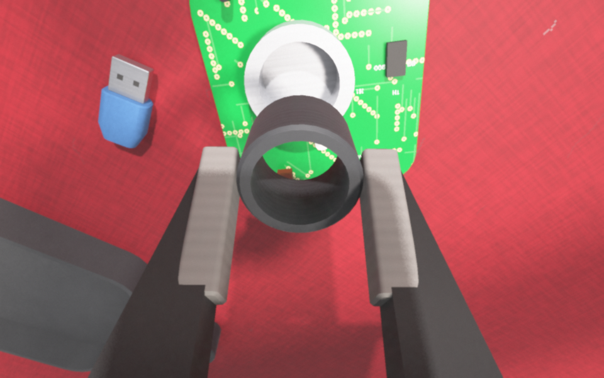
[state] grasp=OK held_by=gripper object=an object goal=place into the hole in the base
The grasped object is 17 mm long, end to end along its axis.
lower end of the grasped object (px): (300, 146)
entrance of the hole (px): (299, 85)
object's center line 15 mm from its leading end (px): (300, 181)
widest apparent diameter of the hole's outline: 83 px
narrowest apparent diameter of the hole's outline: 81 px
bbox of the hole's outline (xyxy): [258, 41, 340, 124]
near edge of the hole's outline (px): (300, 41)
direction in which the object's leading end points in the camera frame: [0.00, -0.55, 0.84]
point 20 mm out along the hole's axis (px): (298, 107)
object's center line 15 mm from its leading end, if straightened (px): (299, 181)
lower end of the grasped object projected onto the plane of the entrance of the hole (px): (300, 99)
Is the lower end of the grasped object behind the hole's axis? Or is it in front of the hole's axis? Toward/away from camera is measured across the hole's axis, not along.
behind
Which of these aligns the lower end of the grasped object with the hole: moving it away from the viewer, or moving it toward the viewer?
toward
